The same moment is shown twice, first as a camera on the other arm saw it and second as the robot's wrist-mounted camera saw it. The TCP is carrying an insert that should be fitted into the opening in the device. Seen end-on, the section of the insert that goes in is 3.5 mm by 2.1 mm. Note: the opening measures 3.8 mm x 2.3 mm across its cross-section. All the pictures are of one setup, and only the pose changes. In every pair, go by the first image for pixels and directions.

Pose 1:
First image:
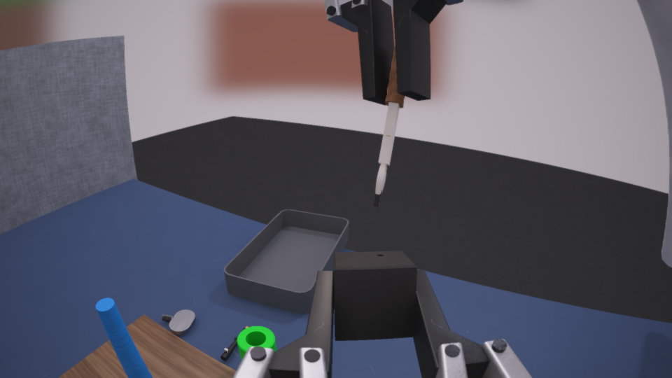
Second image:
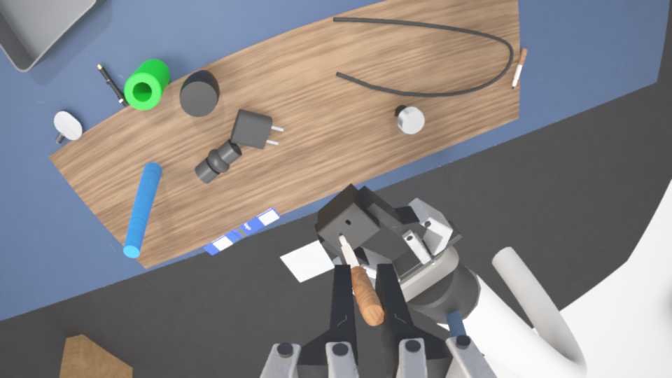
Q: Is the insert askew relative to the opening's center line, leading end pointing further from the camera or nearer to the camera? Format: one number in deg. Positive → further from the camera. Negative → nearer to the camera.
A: -3

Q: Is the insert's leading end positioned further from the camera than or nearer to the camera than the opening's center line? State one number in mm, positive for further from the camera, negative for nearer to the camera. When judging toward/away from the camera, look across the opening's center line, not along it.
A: 5.0

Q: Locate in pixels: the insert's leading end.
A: (376, 206)

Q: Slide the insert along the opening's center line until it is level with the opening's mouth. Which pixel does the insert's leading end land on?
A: (375, 252)

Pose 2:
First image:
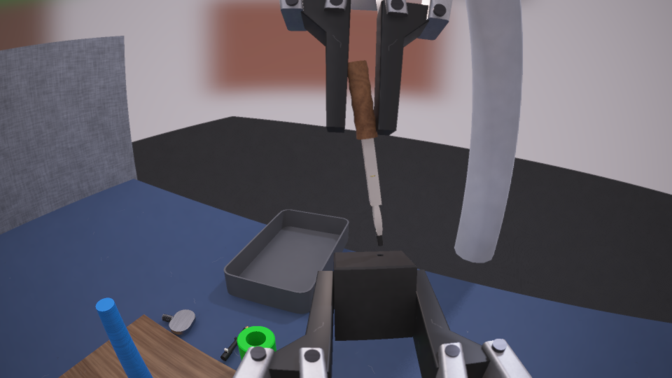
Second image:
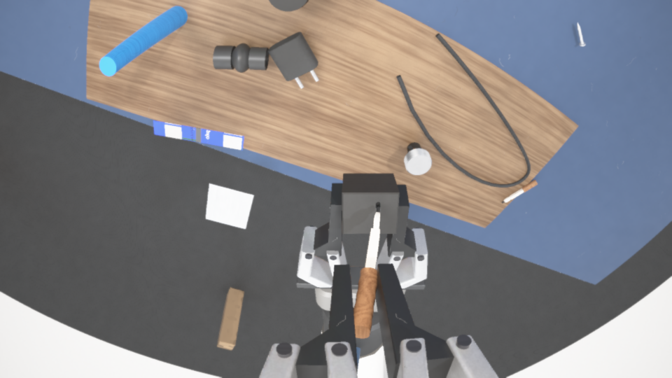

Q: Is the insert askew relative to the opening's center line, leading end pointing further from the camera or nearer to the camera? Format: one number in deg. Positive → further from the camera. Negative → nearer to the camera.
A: 14

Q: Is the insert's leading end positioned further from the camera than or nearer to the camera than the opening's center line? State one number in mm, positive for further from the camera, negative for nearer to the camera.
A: 0.0

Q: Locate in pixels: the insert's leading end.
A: (380, 244)

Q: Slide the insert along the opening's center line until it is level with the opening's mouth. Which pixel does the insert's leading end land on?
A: (380, 255)

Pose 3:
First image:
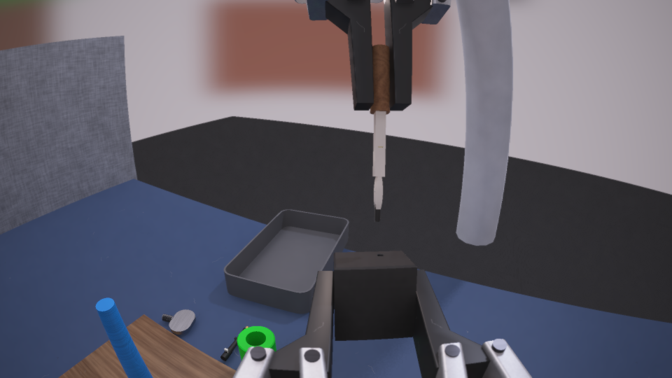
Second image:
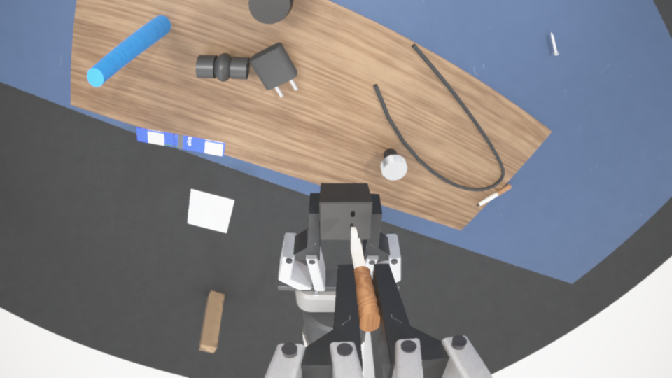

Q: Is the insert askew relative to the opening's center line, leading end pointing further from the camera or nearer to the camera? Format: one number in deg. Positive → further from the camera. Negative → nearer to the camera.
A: 0

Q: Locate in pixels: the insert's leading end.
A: (377, 221)

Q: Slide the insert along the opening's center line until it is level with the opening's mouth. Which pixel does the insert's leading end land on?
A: (376, 255)

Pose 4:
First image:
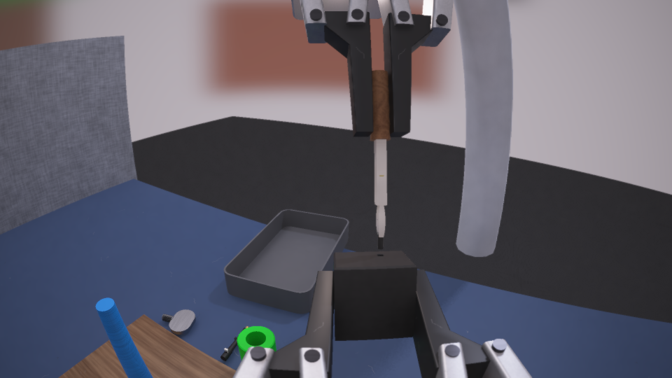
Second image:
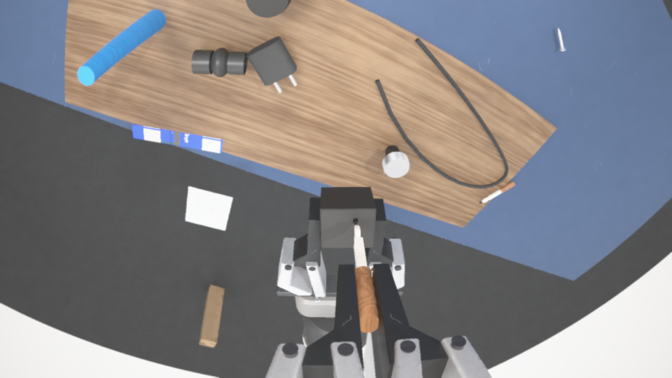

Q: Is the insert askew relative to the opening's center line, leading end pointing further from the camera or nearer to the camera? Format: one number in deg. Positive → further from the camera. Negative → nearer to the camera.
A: 0

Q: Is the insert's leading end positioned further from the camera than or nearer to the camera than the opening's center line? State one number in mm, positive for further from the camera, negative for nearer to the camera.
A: 0.0

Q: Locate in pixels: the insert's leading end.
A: (380, 248)

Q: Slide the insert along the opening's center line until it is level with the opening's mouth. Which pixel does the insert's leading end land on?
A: (380, 255)

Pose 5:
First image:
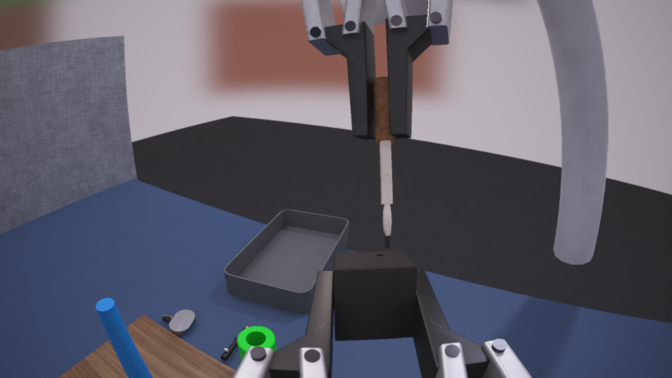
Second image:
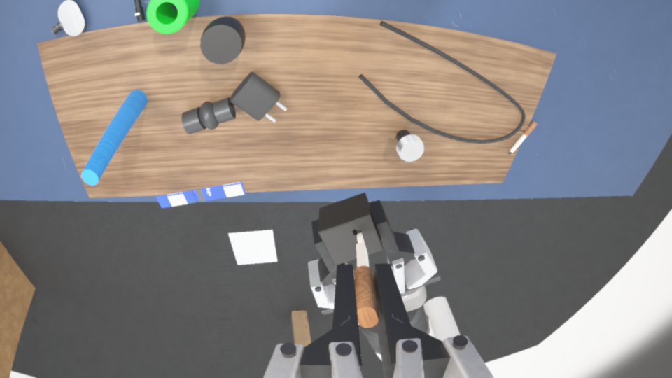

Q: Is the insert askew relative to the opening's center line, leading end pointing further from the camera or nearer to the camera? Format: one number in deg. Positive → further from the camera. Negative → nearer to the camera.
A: -7

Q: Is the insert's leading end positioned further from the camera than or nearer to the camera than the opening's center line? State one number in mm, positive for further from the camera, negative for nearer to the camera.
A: 0.9

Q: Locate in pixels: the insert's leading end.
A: (387, 247)

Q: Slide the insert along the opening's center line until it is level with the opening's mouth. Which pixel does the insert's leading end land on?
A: (387, 254)
